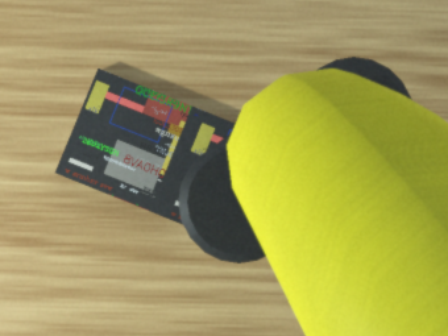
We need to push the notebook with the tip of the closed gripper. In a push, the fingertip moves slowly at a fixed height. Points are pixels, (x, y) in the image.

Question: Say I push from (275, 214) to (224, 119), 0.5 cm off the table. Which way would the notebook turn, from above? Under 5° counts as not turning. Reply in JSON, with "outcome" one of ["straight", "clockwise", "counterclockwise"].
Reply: {"outcome": "counterclockwise"}
